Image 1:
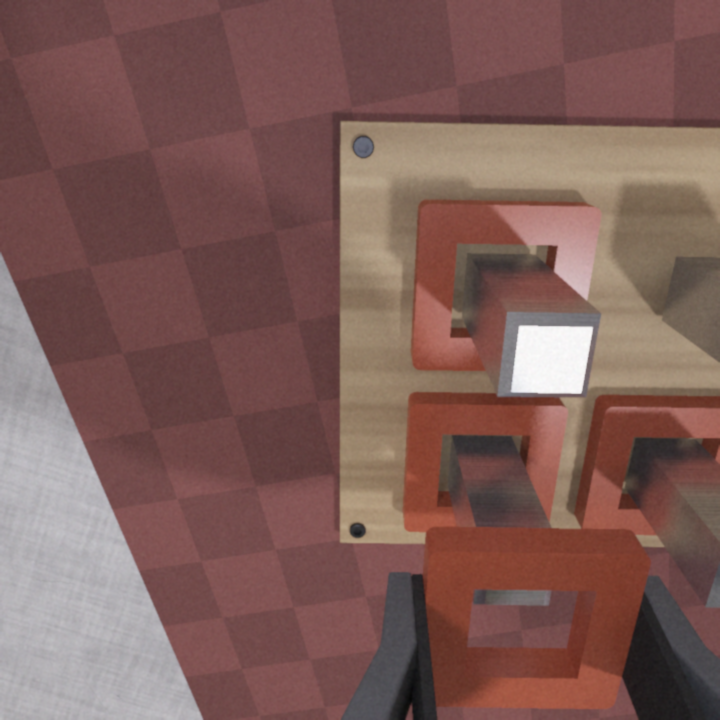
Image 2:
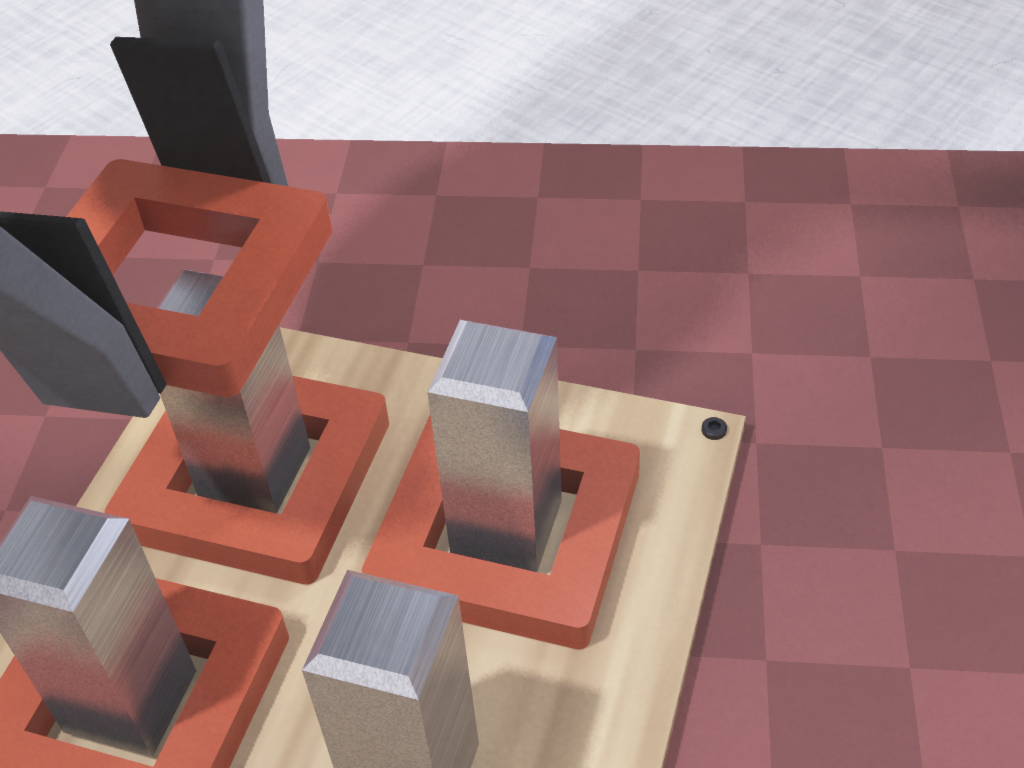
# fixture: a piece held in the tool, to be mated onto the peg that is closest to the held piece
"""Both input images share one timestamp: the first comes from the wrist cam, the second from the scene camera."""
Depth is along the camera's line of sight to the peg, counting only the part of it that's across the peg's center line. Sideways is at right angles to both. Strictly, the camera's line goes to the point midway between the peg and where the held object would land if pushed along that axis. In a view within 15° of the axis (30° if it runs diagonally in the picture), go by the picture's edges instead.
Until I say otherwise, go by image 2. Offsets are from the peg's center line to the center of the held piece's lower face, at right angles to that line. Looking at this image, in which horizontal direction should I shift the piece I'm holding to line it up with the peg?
To the right.

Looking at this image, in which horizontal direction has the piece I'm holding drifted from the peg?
To the left.

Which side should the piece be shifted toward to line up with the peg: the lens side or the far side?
the lens side

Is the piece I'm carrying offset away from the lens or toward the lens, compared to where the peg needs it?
It's offset away from the lens.

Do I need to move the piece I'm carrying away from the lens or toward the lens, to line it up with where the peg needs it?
I need to move it toward the lens.
